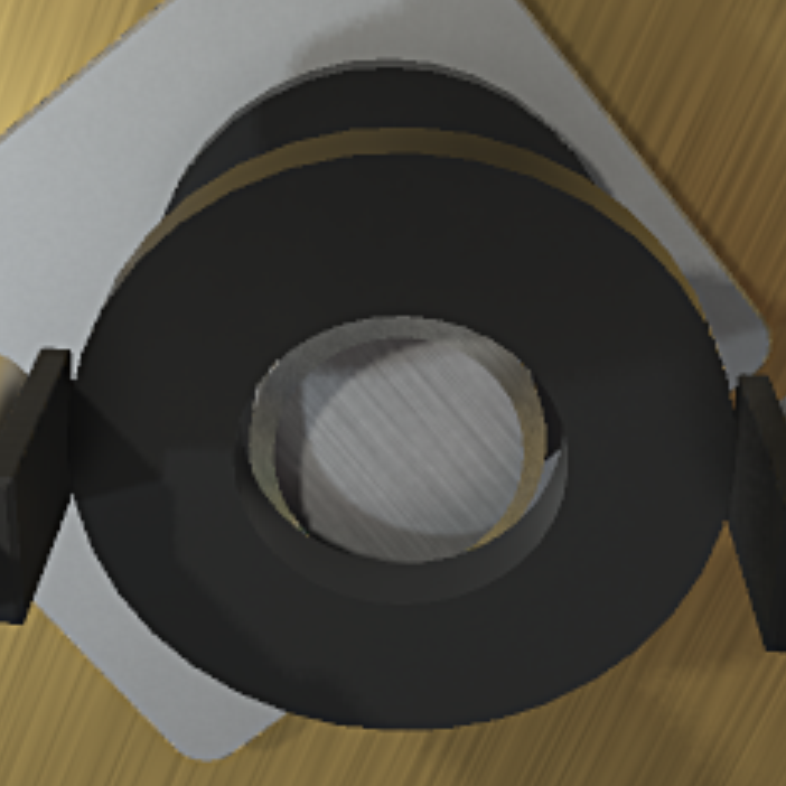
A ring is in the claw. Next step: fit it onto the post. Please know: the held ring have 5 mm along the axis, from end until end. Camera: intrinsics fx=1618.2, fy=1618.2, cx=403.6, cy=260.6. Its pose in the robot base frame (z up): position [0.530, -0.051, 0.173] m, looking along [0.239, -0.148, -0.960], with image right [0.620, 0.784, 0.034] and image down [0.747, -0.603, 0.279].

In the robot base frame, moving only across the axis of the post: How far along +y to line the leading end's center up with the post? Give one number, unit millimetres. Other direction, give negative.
-2
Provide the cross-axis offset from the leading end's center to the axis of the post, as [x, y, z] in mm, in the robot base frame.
[2.9, -2.4, 0.0]
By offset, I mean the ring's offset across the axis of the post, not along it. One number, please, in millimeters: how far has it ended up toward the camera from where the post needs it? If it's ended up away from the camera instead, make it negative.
+4 mm
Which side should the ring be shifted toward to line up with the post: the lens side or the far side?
the far side
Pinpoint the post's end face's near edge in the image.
(389, 338)
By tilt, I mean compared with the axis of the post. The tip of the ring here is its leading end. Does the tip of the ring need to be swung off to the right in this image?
No.
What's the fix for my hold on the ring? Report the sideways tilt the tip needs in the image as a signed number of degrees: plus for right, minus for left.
-3°
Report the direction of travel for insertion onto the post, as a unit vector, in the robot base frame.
[0.00, 0.00, -1.00]
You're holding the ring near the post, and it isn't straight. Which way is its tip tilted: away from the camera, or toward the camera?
toward
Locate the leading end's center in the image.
(402, 428)
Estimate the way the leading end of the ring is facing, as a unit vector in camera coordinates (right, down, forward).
[0.02, -0.41, 0.91]
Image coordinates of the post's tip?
(398, 455)
